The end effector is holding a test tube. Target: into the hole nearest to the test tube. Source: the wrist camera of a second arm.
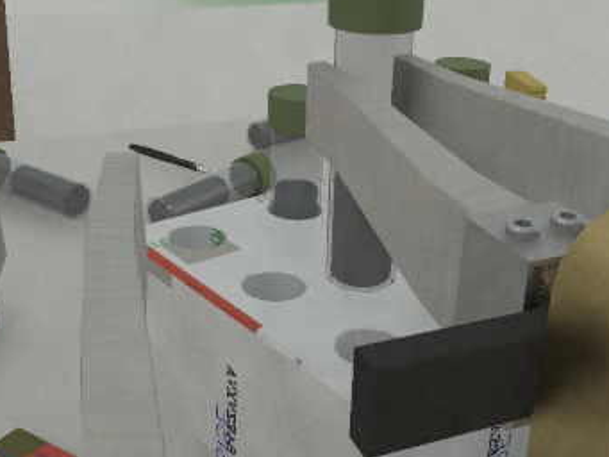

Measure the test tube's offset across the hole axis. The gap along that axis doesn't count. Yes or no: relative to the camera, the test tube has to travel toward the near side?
Yes
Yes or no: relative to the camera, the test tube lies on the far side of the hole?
Yes
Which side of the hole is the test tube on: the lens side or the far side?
the far side
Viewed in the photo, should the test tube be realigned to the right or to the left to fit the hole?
Right
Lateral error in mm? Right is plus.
-4.6 mm
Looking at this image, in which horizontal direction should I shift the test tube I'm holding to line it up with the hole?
To the right.
